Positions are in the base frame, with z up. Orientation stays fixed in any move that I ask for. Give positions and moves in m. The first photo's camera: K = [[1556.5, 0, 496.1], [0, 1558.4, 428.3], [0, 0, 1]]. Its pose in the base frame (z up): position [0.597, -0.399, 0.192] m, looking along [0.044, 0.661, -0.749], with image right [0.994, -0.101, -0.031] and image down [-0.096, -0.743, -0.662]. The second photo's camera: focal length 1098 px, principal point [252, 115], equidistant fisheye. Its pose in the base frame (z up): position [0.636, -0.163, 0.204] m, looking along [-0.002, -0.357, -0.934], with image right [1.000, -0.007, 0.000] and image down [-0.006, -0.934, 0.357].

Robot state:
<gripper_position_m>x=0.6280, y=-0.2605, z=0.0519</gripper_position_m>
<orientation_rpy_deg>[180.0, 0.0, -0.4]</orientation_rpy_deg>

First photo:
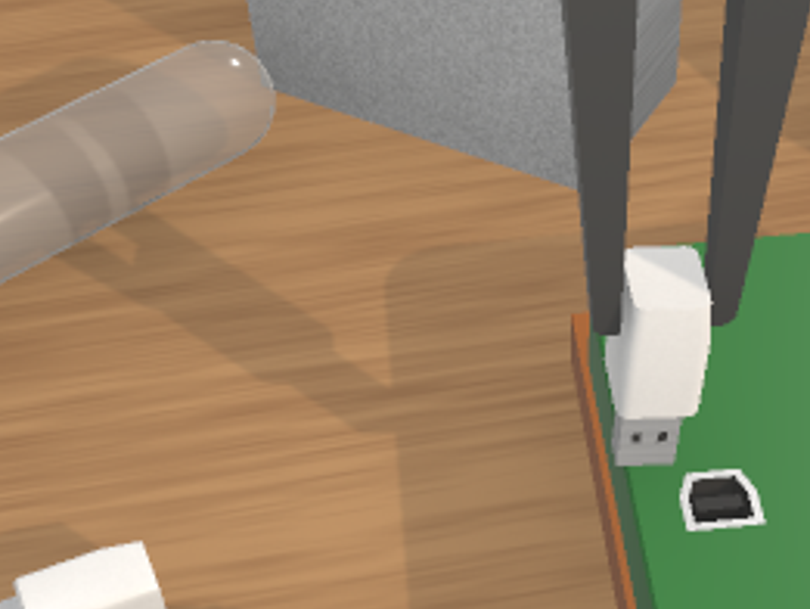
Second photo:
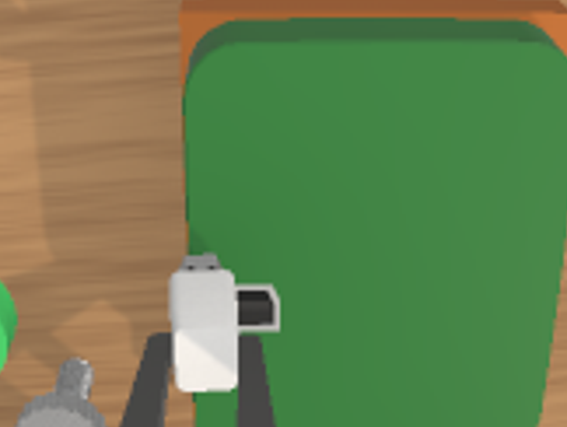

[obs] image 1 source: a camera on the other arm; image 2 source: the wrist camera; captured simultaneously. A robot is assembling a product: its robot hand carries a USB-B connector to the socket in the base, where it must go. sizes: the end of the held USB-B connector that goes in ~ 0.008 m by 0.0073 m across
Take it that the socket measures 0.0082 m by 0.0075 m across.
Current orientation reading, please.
[180.0, 0.0, -0.4]
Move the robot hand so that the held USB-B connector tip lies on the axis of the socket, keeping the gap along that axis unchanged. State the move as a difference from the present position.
x=0.0094, y=-0.0089, z=0.0000
